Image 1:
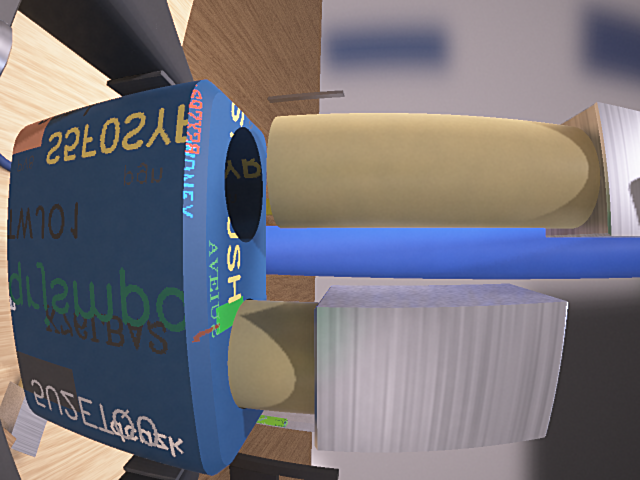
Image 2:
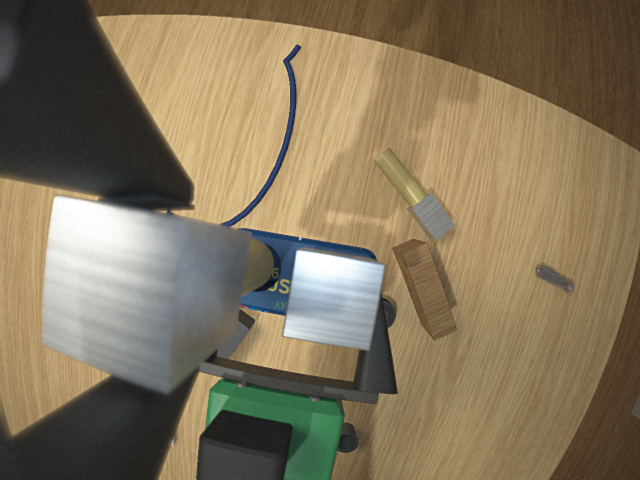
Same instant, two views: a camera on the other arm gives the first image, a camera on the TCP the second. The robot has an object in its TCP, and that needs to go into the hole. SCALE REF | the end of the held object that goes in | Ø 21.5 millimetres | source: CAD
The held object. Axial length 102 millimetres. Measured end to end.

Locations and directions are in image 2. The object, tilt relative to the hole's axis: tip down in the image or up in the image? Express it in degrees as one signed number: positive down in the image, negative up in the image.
1.0
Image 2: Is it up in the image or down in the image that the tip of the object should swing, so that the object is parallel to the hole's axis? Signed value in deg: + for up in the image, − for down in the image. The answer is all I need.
1.0
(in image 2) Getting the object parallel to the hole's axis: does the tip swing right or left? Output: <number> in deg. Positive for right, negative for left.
0.0
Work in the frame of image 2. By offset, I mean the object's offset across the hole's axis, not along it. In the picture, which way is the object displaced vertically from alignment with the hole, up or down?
Up
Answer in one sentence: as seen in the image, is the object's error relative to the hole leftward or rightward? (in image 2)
Its error is leftward.
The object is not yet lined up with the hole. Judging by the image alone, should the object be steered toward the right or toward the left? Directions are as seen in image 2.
Toward the right
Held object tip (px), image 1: (280, 172)
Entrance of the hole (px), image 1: (246, 184)
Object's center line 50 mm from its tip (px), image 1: (530, 174)
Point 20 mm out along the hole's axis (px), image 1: (352, 181)
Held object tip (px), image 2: (248, 263)
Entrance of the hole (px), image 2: (256, 266)
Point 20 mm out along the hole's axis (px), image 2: (246, 270)
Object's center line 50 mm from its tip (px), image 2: (210, 270)
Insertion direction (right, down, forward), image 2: [0.02, 0.01, 1.00]
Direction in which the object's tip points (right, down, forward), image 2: [0.02, 0.03, 1.00]
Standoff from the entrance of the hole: 6.4 mm
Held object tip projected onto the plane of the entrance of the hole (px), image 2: (251, 262)
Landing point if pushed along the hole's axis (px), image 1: (249, 173)
